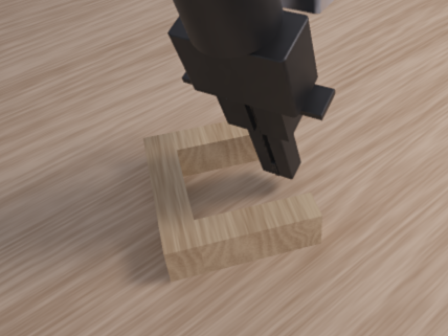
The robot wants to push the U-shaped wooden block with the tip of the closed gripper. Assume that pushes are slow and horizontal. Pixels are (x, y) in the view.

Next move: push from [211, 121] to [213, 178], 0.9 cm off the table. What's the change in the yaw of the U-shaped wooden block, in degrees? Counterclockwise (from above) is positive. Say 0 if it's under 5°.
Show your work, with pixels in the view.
In the view, it goes mostly down.
The center of mass is at [212, 190]. Projected to the push's height, it's at [213, 196].
The push's line passes through the center of mass.
Pushing down, through the center of mass, slides it with almost no turn.
Answer: 0
